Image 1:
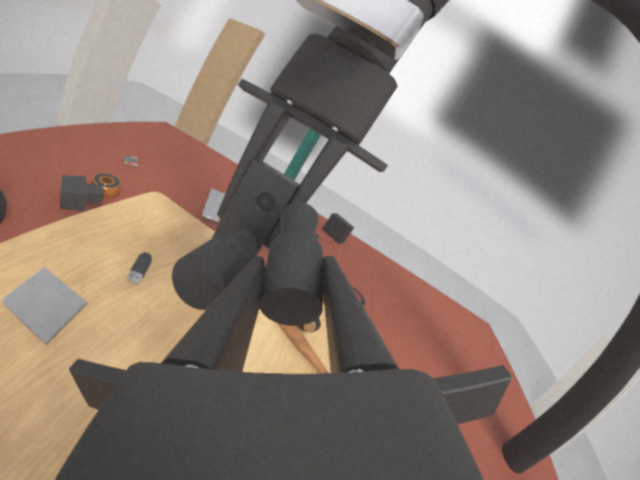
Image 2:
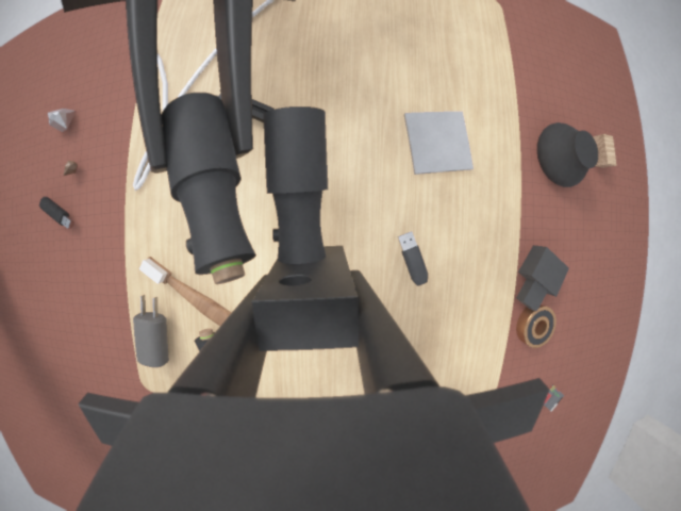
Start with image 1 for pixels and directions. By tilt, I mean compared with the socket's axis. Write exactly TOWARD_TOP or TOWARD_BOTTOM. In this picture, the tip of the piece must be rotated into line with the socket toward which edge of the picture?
TOWARD_BOTTOM
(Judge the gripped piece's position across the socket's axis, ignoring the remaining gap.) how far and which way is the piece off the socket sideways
22.5 mm right
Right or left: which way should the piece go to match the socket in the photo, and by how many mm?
Left, 22.5 mm
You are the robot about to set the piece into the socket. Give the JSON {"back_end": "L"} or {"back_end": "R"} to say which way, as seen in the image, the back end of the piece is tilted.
{"back_end": "R"}
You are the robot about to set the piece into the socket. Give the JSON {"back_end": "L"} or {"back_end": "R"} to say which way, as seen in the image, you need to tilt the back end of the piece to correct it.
{"back_end": "L"}
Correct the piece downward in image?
No
